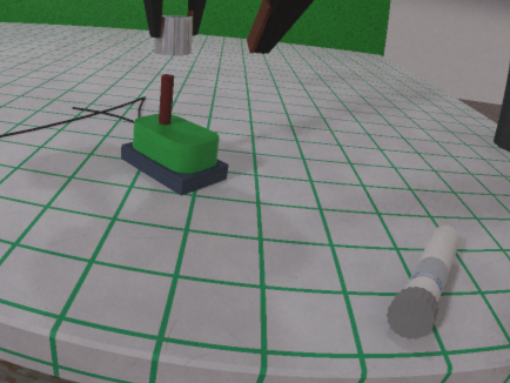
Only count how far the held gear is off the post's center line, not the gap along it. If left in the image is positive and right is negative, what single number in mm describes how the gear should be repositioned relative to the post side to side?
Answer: +2.4 mm

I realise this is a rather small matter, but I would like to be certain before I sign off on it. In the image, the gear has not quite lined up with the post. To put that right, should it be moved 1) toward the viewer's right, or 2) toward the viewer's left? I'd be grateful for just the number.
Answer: 2

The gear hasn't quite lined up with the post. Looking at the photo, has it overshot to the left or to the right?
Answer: It has overshot to the right.
